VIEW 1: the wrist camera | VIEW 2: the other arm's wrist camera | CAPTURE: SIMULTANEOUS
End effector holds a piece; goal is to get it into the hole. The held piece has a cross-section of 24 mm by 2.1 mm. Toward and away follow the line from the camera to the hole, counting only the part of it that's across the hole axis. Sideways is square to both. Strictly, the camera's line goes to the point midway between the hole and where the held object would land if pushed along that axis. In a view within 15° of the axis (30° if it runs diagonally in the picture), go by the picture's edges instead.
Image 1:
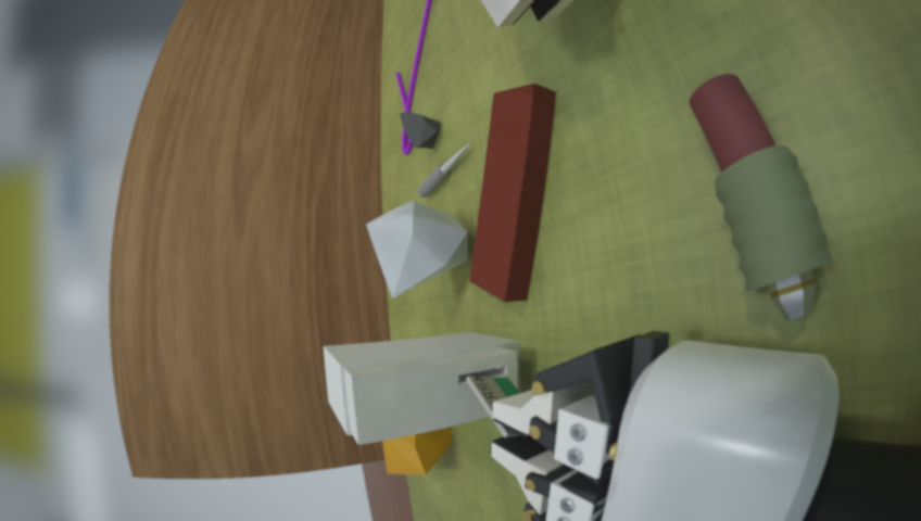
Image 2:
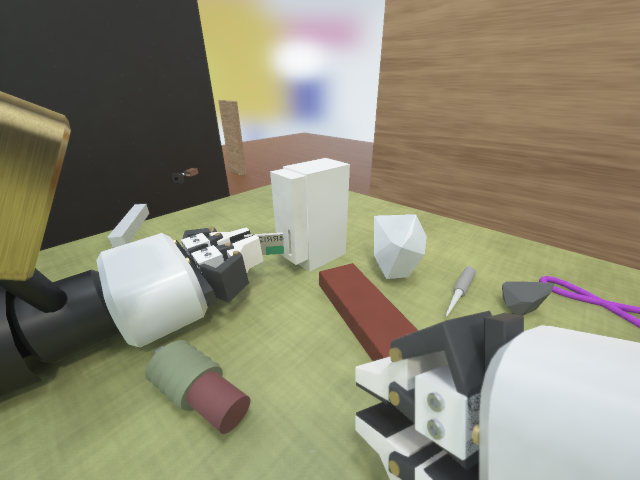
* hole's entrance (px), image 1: [483, 375]
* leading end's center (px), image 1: [488, 378]
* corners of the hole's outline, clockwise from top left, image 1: [459, 376], [506, 366], [506, 373], [459, 383]
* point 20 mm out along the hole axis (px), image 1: [511, 384]
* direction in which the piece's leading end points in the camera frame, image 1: [-0.43, -0.46, 0.77]
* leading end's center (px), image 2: [283, 243]
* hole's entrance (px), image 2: [289, 242]
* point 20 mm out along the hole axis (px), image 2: [270, 250]
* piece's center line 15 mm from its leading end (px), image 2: [266, 244]
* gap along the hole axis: 6 mm
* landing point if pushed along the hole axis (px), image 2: [289, 241]
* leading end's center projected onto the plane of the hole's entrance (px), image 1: [480, 375]
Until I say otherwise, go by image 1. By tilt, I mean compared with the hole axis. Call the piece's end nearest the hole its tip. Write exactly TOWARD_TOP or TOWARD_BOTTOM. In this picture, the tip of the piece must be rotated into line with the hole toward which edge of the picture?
TOWARD_BOTTOM
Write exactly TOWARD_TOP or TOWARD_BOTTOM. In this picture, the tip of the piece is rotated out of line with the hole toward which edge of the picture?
TOWARD_TOP
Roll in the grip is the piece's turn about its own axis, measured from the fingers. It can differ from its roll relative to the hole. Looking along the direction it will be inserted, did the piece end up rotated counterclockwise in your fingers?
No
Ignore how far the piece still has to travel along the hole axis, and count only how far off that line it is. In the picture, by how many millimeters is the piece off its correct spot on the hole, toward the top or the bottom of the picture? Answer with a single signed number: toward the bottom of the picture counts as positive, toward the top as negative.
+1 mm
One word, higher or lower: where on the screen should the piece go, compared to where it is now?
higher
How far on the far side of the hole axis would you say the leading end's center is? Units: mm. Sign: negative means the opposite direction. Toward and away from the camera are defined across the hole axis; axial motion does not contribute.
-2
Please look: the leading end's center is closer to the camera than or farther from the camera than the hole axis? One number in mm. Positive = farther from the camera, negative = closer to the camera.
-2
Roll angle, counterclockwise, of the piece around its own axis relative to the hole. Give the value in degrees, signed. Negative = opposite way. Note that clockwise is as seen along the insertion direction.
-16
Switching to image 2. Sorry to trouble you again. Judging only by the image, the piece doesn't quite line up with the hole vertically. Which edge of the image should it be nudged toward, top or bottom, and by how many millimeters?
Bottom, 2 mm
